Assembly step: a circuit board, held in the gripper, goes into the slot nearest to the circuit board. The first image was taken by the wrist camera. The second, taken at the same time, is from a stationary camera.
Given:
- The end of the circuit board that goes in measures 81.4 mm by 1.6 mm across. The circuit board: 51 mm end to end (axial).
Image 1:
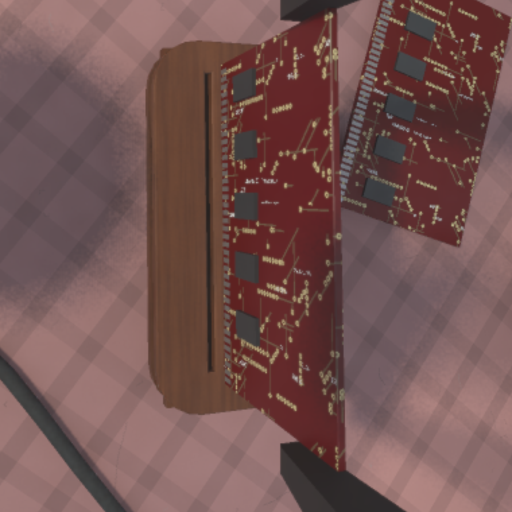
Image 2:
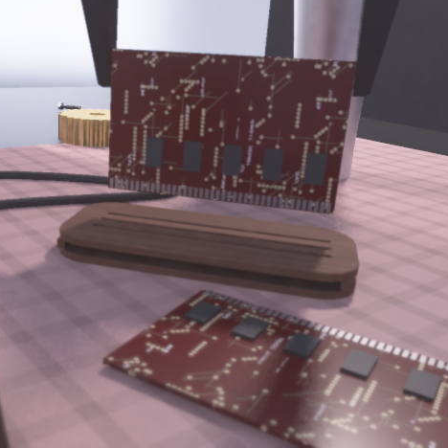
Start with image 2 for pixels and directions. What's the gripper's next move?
It's lined up and straight, so push it straight in.
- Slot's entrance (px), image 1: [210, 221]
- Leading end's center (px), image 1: [225, 222]
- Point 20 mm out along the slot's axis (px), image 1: [240, 224]
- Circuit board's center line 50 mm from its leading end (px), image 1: [336, 236]
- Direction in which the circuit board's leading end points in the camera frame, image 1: [-0.29, 0.03, 0.96]
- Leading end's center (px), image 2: [215, 200]
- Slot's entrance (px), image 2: [213, 226]
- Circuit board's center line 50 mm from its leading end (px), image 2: [228, 56]
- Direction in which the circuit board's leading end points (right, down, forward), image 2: [-0.04, 0.95, 0.31]
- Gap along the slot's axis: 10 mm
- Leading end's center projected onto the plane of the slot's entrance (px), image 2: [213, 226]
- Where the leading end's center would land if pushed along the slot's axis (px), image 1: [210, 221]
